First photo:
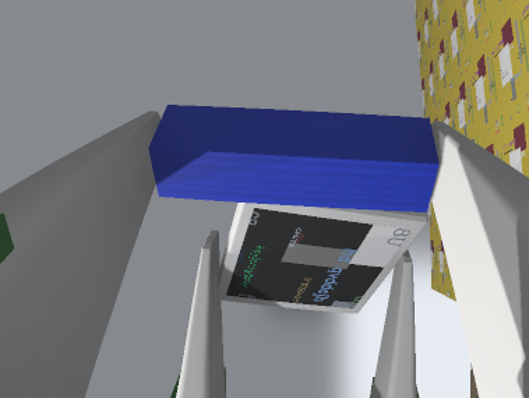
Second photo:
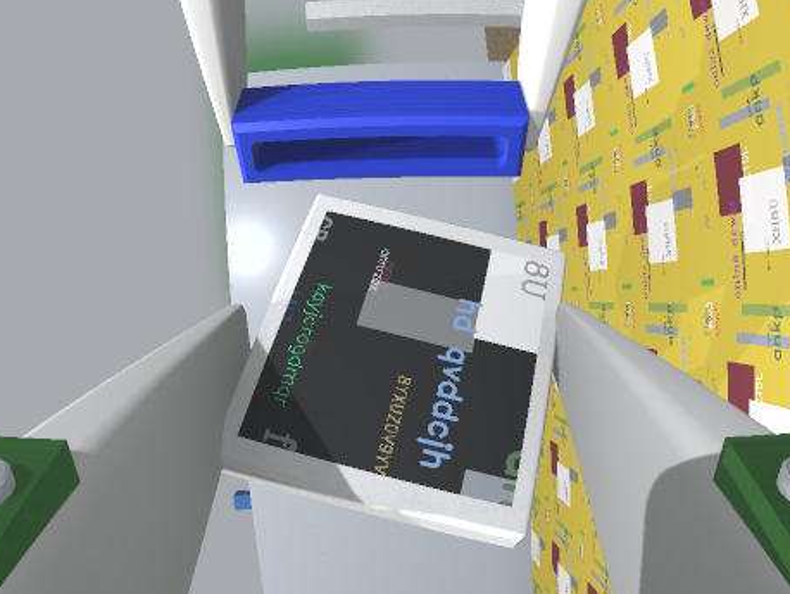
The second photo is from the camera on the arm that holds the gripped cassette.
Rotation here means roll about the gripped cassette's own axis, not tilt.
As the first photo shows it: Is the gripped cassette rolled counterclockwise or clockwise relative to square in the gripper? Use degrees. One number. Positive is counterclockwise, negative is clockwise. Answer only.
+5
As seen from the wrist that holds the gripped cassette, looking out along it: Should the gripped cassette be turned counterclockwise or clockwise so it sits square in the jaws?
counterclockwise
